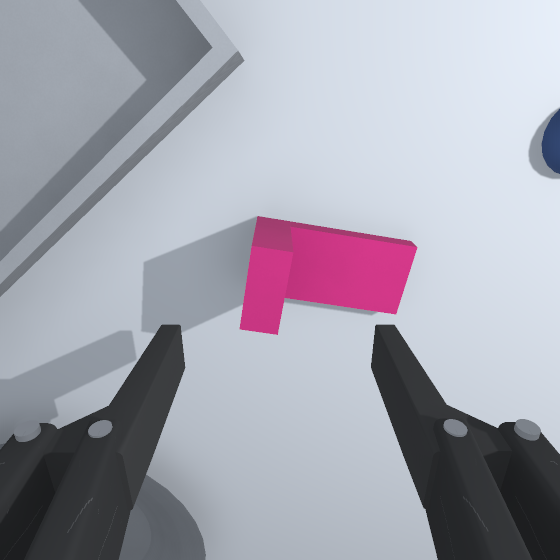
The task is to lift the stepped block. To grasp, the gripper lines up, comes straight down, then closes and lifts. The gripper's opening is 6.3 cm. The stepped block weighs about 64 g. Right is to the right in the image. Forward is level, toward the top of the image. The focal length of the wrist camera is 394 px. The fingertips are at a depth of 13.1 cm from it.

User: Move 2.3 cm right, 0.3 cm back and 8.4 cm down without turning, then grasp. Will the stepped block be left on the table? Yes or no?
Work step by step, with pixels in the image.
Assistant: Open fingertips: (262, 265) and (381, 265)
Their height above the table: 1.6 cm
Way in: a finger hits the stepped block at (246, 310).
Answer: Yes

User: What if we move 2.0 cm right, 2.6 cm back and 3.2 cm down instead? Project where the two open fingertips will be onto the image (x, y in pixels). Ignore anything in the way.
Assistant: (252, 357) and (397, 357)

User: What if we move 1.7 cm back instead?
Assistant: (187, 387) and (368, 387)

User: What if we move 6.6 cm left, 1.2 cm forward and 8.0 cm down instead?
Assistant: (85, 239) and (209, 239)

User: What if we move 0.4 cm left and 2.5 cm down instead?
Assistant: (185, 312) and (347, 311)

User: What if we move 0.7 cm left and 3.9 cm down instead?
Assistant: (187, 297) and (336, 296)

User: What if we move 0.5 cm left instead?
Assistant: (167, 347) and (357, 346)

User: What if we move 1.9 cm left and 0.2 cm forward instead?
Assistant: (125, 340) and (316, 340)
